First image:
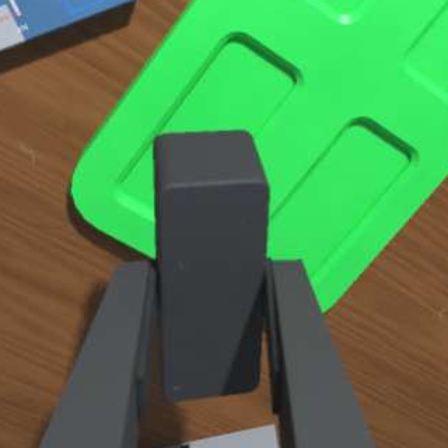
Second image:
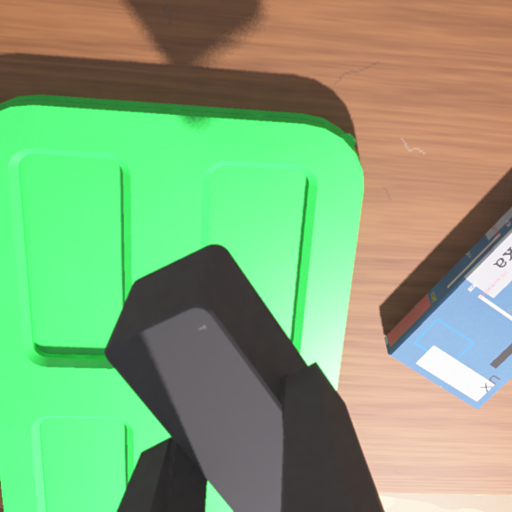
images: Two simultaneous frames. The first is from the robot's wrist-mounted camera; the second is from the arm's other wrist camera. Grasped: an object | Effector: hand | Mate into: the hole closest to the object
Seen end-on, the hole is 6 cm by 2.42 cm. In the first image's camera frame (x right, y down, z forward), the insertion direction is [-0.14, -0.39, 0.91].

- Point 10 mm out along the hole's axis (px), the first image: [208, 152]
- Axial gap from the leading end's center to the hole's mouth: 45 mm
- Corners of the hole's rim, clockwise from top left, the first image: [234, 32], [303, 79], [183, 231], [114, 193]
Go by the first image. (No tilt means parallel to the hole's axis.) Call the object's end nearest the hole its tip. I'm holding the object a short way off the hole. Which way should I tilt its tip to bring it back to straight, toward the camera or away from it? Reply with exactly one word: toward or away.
away
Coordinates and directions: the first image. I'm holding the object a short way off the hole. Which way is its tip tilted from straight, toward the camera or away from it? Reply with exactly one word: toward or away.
toward
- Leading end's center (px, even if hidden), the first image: [202, 238]
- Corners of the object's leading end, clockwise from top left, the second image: [129, 284], [220, 240], [357, 438], [275, 472]
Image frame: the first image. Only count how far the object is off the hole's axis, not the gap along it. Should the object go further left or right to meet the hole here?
right
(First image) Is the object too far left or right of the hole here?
left
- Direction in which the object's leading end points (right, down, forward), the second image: [0.00, -0.48, 0.88]
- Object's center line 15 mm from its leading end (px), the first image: [209, 278]
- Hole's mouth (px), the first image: [207, 137]
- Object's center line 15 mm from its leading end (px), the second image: [241, 412]
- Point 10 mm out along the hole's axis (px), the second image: [254, 296]
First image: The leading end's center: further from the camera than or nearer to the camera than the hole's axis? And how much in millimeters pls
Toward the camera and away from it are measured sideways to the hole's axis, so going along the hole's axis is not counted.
Further, 5 mm
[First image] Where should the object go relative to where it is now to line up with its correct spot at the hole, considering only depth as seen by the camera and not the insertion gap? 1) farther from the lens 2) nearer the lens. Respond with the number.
2
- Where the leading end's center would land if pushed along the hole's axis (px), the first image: [200, 153]
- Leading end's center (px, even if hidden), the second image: [249, 365]
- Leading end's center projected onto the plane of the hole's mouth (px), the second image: [250, 256]
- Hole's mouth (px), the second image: [254, 275]
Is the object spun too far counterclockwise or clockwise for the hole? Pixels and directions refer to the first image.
Counterclockwise
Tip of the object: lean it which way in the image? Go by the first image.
Right
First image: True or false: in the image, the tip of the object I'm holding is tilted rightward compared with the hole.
False
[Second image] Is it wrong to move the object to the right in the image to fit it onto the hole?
No
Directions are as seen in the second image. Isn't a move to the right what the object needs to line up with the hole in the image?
Yes
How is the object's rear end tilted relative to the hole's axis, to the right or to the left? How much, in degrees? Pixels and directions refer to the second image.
Left, 6 degrees
